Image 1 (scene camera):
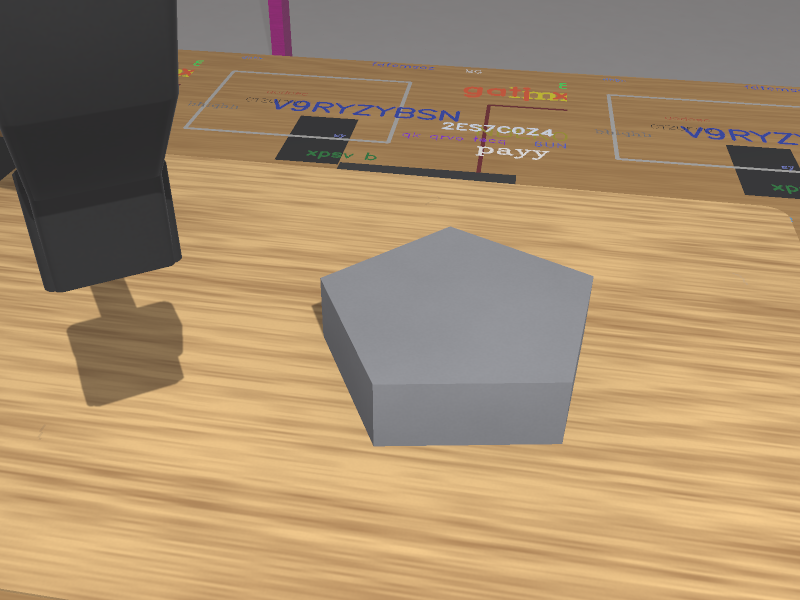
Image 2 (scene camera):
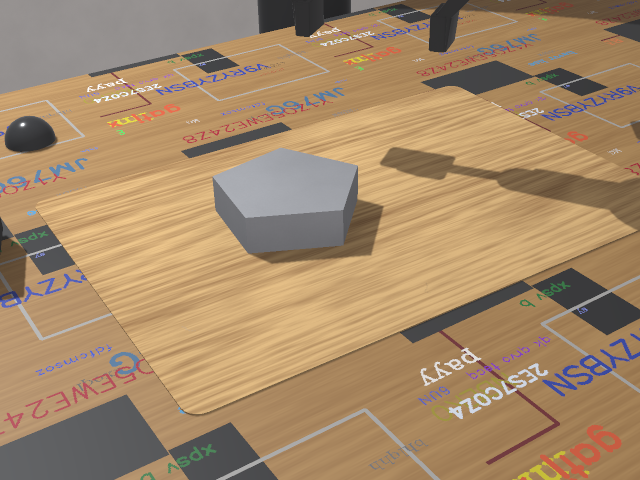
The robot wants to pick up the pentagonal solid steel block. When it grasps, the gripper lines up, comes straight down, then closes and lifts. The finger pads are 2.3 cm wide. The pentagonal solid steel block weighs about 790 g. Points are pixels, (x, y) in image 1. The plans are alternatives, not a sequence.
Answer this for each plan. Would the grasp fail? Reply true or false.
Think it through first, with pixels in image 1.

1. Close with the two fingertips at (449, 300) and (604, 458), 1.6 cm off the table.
Way in: a finger hits the pentagonal solid steel block at (414, 293).
Answer: true

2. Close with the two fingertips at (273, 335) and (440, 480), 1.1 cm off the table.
Way in: clear.
The fingers overlap it by 1.1 cm from their tips.
They meet a corner or a slope.
That's too steep for friction to hold.
Answer: true
